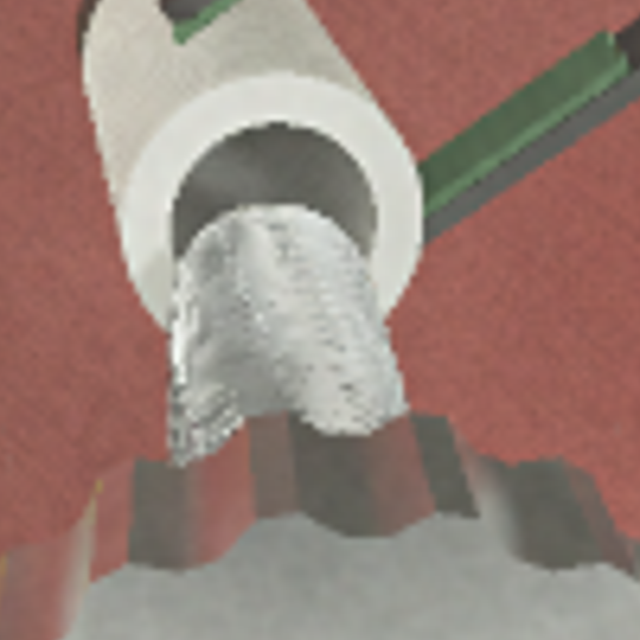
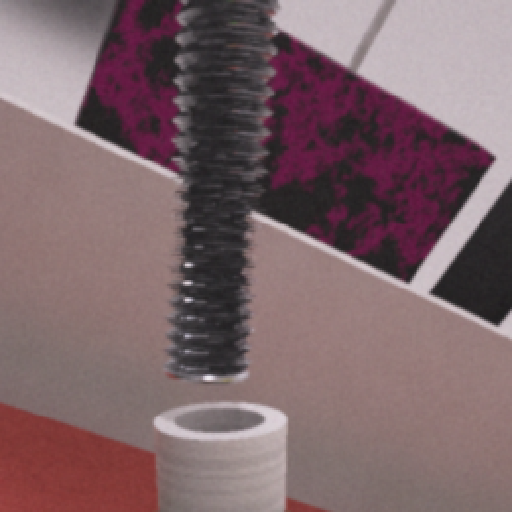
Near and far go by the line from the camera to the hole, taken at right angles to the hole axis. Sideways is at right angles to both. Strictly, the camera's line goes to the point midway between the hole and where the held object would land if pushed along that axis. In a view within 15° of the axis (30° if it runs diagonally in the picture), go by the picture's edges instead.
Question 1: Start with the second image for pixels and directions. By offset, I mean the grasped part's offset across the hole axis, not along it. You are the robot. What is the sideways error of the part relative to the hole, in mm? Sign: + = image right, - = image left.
-3 mm
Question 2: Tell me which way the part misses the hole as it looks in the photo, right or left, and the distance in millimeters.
Left, 3 millimeters
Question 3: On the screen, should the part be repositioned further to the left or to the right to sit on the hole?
It should be repositioned further to the right.
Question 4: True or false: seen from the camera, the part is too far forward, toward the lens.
False
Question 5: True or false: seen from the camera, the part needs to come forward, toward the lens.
True
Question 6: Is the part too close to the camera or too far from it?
Too far
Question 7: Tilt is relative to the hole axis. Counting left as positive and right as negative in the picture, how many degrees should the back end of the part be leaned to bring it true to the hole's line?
4.6°
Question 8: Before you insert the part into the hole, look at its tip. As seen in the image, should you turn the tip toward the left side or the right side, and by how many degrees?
The right side, 4.6 degrees
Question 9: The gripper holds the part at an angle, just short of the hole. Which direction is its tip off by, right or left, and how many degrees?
Left, 4.6 degrees
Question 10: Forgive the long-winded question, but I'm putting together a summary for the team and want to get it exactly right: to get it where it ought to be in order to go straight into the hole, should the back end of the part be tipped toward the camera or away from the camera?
Toward
